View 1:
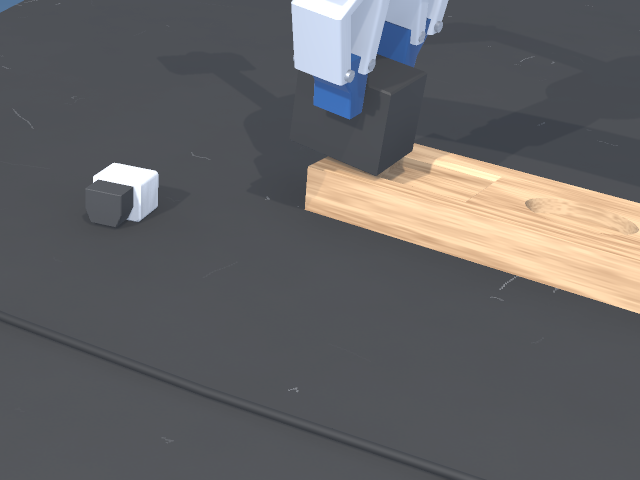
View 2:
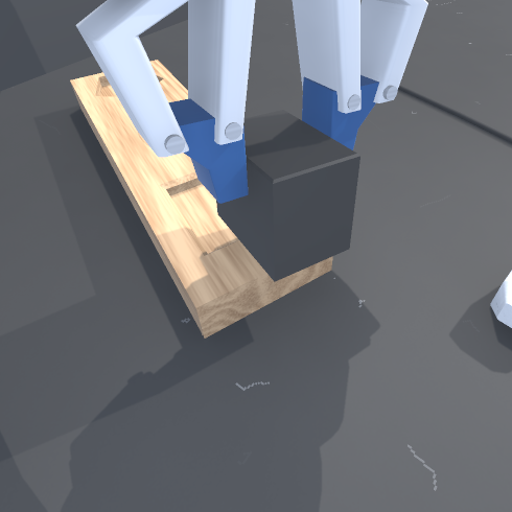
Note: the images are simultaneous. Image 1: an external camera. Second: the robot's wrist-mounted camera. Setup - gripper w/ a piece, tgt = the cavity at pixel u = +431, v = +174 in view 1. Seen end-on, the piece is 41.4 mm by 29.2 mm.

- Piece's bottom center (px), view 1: (351, 146)
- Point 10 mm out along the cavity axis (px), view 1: (433, 150)
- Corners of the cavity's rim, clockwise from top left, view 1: (365, 171), (401, 151), (495, 176), (463, 199)
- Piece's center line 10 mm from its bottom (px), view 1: (354, 124)
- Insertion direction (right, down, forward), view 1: [-0.07, 0.91, 0.41]
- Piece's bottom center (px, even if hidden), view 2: (280, 232)
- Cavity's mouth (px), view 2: (219, 201)
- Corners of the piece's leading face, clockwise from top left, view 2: (220, 216), (283, 195), (346, 250), (275, 281)
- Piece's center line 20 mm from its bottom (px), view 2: (279, 184)
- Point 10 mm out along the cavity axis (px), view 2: (216, 181)
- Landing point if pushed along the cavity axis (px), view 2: (280, 243)
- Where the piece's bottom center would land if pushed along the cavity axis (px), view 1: (349, 159)
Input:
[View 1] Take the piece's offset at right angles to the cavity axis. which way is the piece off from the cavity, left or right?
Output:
left
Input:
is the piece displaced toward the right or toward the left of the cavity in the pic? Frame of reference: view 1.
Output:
toward the left
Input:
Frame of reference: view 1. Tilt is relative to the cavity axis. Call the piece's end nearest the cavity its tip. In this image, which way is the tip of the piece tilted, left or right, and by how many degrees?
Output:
Left, 3.9 degrees
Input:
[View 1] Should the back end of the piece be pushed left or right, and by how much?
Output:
Left, 3.9°
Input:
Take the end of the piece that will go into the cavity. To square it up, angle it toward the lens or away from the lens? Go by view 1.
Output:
Toward the lens
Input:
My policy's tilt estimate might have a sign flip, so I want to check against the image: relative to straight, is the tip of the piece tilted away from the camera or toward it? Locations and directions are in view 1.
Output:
The tip is tilted away from the camera.
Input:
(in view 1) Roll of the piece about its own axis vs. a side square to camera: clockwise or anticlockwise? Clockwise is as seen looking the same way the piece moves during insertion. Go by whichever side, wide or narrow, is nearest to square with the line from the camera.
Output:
Clockwise
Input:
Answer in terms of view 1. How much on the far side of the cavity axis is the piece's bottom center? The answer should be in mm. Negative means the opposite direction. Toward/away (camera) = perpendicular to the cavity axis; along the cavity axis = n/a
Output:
7.0
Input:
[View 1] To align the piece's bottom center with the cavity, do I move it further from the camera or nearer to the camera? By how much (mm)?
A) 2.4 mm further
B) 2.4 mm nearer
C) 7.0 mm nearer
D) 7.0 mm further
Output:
C
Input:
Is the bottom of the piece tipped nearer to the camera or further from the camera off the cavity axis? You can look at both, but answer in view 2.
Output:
Nearer
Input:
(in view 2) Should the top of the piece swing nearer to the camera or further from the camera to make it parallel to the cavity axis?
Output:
Nearer
